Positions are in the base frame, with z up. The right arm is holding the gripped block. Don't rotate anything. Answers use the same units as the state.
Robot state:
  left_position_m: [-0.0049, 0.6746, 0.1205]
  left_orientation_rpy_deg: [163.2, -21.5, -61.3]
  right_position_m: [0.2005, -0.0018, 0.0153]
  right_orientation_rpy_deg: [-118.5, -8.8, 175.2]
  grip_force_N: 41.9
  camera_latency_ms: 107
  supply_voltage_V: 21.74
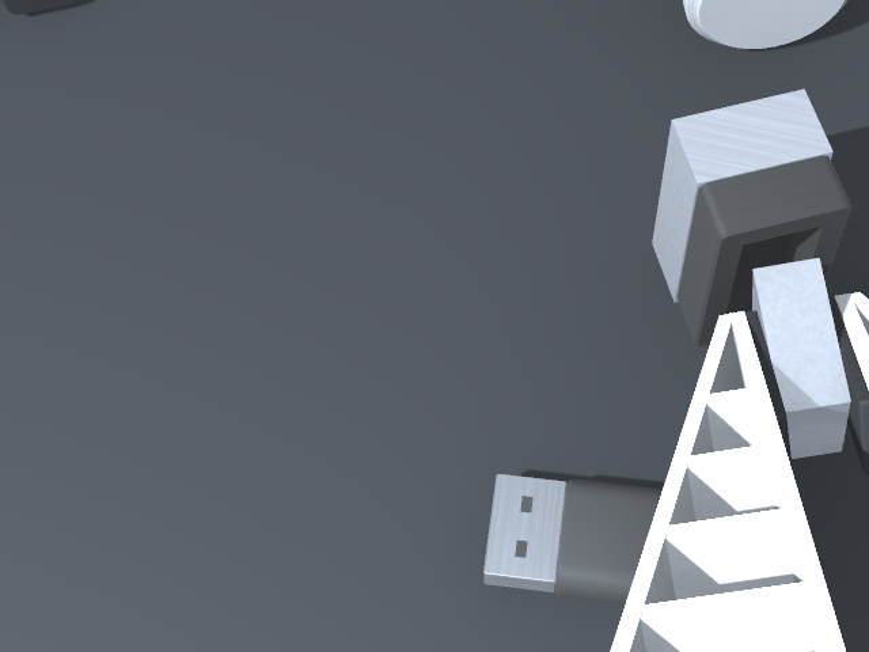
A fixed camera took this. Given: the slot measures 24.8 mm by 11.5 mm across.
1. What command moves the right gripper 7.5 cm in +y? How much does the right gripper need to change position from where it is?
[0.0000, 0.0750, 0.0000]
